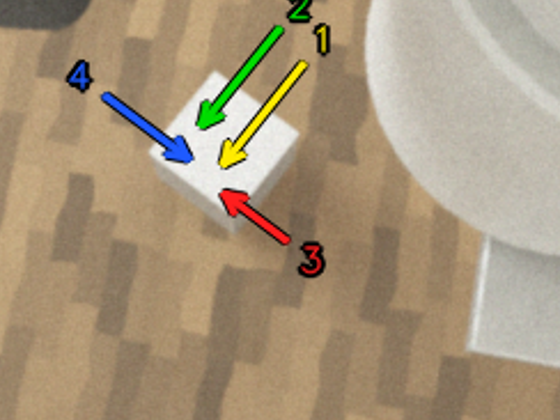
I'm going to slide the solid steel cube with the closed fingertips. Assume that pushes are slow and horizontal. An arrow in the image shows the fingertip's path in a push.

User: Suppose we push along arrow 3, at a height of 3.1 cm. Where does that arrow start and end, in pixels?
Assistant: From (286, 240) to (224, 194)

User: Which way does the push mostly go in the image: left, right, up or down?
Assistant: left

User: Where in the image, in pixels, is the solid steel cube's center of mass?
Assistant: (225, 156)

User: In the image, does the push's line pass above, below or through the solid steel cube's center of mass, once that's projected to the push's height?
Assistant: Below it

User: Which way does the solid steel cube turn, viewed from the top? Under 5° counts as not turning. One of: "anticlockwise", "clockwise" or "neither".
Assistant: clockwise
